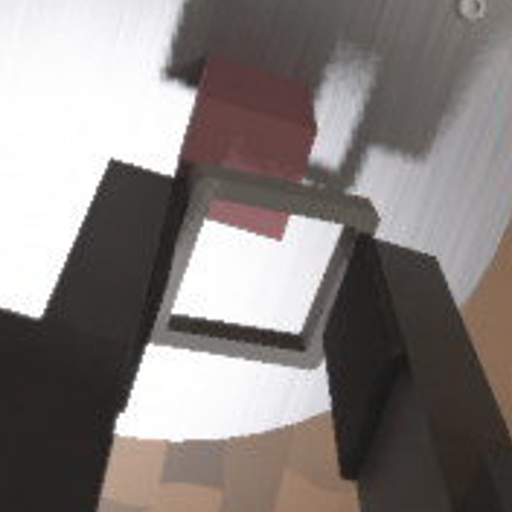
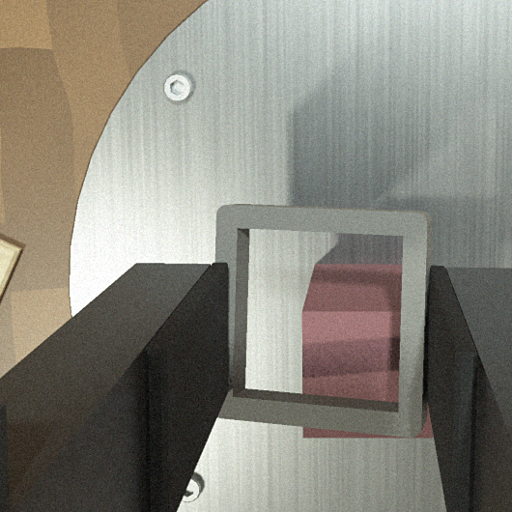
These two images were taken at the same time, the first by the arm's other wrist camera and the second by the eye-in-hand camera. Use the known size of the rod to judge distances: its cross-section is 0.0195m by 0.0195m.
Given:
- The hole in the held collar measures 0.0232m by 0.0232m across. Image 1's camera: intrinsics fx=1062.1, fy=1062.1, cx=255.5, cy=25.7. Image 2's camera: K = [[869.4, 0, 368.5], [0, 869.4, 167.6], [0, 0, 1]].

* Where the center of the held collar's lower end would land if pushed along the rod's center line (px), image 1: [255, 244]
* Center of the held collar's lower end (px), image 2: [325, 312]
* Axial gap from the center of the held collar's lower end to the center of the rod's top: 6.4 mm
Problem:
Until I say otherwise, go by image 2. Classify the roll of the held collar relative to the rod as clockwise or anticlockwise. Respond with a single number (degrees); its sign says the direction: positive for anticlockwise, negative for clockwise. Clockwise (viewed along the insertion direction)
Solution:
-0.7
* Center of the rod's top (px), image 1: [241, 169]
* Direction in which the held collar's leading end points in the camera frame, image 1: [-0.19, -0.36, 0.91]
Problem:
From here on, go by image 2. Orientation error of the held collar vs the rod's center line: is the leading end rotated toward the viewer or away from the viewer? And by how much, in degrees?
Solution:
Away, 5.9 deg
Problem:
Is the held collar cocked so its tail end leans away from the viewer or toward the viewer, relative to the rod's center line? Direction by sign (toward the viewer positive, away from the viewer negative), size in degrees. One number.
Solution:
5.9
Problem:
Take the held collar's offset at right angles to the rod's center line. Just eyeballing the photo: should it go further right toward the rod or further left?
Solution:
It should go further right.
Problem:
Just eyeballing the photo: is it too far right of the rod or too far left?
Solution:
It's too far left.
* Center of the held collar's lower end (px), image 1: [255, 260]
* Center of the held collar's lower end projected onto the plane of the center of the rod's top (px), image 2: [328, 300]
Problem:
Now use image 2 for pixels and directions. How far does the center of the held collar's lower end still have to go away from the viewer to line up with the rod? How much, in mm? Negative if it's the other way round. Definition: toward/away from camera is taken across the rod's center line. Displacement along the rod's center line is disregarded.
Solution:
10.9
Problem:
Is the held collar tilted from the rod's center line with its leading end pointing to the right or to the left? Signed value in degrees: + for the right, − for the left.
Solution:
13.8
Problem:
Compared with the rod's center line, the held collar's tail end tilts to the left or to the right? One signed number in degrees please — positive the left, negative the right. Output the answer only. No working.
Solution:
13.8
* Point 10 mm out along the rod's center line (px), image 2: [368, 401]
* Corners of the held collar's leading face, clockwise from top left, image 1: [194, 159], [374, 198], [310, 352], [137, 323]
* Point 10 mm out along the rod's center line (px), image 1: [240, 191]
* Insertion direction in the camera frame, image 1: [0.00, -0.19, 0.98]
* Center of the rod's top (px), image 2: [368, 375]
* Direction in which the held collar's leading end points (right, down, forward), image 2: [0.23, 0.00, 0.97]
